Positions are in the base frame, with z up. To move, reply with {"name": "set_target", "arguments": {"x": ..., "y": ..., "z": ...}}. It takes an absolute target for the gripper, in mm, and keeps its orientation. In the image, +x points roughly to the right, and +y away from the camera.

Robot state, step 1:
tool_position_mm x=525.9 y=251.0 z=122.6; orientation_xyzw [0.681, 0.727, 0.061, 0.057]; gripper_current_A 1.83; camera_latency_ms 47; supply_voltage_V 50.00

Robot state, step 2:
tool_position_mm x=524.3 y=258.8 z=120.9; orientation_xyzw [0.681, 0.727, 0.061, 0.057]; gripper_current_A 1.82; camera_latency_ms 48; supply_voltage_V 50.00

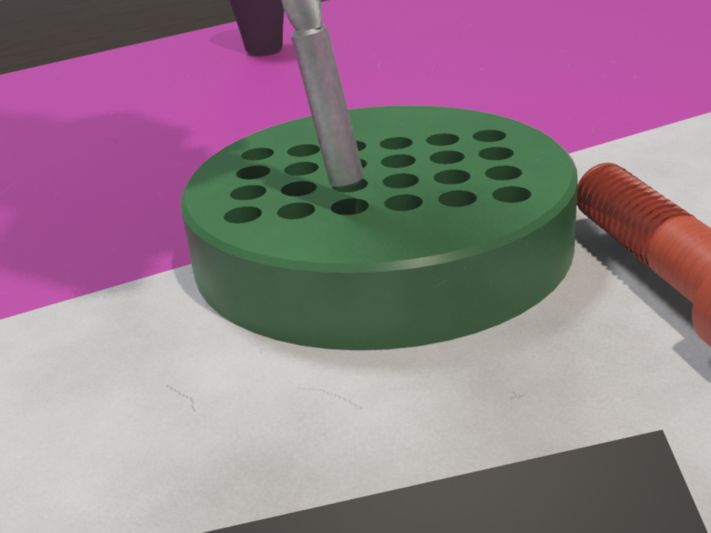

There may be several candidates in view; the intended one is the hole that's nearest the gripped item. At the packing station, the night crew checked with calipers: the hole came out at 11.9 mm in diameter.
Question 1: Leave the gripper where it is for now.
{"name": "set_target", "arguments": {"x": 524.3, "y": 258.8, "z": 120.9}}
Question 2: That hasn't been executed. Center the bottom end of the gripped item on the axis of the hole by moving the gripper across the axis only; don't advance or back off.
{"name": "set_target", "arguments": {"x": 524.2, "y": 259.1, "z": 120.9}}
